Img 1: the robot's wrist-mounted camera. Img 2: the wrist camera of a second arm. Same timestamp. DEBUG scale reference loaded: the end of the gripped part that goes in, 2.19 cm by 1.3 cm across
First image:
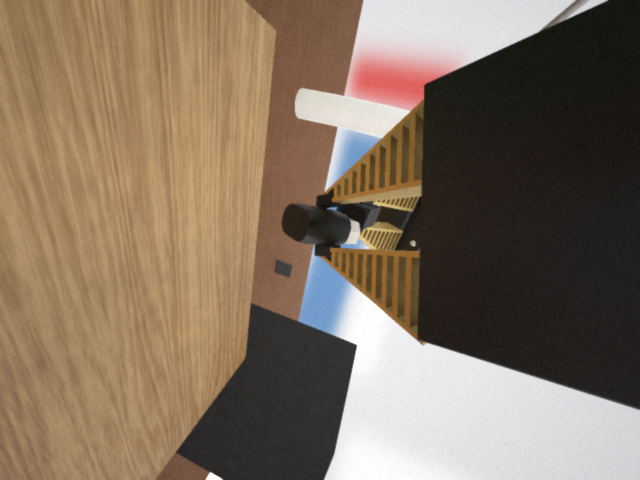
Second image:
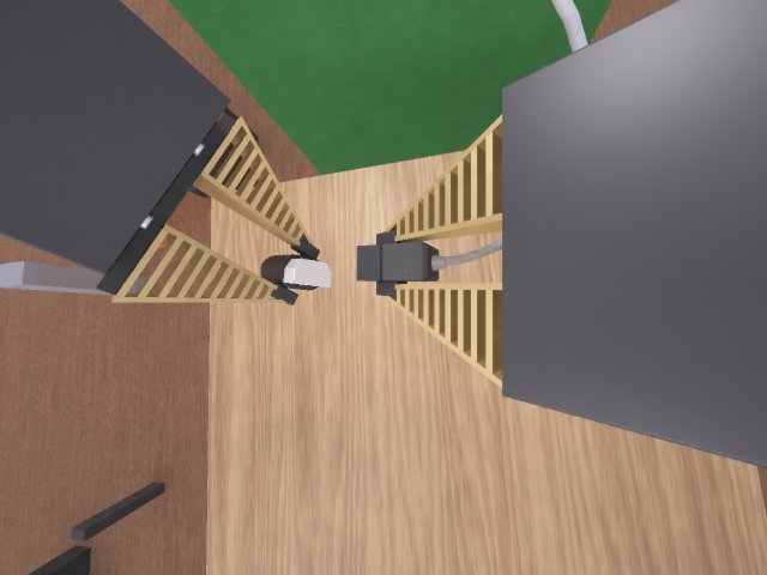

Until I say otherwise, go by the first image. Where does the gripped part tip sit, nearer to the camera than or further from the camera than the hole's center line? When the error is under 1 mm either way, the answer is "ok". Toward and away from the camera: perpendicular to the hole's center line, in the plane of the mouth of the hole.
nearer
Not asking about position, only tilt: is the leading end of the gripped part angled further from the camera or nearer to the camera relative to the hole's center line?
nearer
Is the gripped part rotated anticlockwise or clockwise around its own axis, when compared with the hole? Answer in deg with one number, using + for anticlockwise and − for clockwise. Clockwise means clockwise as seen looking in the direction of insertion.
5
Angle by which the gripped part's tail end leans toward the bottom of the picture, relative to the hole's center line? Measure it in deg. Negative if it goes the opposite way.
-16
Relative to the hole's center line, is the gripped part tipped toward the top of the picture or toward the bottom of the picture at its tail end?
up
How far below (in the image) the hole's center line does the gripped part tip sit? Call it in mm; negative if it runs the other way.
8.9
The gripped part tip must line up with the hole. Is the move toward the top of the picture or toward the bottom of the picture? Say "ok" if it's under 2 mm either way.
up
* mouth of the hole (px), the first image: [351, 213]
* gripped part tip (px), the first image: [347, 228]
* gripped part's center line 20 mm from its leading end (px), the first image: [325, 225]
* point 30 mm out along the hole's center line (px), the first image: [335, 217]
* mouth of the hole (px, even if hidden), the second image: [368, 265]
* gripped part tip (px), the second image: [313, 273]
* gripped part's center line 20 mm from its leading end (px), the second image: [296, 272]
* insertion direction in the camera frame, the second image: [0.91, 0.00, -0.42]
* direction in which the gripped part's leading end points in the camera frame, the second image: [0.69, 0.06, -0.72]
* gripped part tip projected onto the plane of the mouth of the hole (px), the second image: [359, 271]
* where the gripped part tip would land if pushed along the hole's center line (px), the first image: [360, 223]
